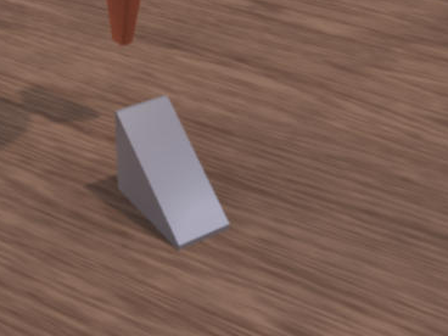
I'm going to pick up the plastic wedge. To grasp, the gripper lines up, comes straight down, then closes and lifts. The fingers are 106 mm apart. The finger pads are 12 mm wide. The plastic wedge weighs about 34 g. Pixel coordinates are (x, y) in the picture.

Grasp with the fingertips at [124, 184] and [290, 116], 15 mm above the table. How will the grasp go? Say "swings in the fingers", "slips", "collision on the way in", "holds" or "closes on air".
holds
